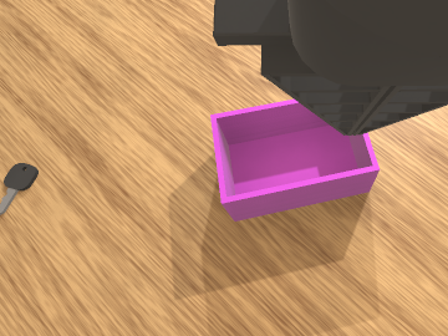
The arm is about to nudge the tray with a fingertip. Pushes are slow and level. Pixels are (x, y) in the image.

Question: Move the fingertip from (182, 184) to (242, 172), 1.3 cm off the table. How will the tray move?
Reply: It slides along with almost no turn.
